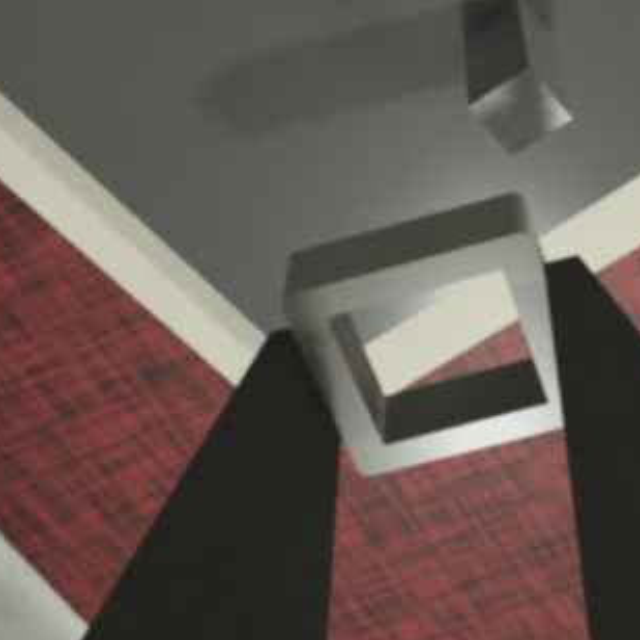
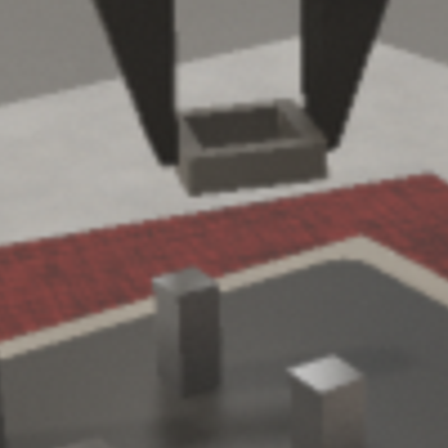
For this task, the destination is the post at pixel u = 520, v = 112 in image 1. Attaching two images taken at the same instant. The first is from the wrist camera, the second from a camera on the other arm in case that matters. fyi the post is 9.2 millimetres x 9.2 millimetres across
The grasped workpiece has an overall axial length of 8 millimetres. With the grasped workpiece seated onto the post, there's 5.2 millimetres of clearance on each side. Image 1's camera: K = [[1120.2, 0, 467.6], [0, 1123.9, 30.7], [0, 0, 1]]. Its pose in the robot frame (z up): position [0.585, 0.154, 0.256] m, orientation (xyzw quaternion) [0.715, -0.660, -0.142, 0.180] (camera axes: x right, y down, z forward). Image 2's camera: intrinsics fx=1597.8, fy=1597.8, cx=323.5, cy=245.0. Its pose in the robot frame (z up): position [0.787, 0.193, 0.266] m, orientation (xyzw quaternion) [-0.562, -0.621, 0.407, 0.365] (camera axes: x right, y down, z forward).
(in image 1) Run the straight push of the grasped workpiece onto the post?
No. Roll the grasped workpiece 20 degrees counterclockwise, as seen from its rear end. Shift the grasped workpiece 11.5 mm right and 15.4 mm to the near side. Then push it straight on.
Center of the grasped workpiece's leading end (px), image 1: [438, 314]
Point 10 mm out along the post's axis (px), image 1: [526, 157]
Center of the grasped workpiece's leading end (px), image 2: [243, 164]
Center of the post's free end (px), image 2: [185, 281]
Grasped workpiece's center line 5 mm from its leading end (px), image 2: [242, 140]
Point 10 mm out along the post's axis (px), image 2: [183, 232]
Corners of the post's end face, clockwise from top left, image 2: [152, 278], [193, 267], [219, 283], [177, 295]
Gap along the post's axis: 17.6 mm
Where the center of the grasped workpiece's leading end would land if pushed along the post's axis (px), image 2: [245, 246]
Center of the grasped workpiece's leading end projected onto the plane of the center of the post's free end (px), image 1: [437, 222]
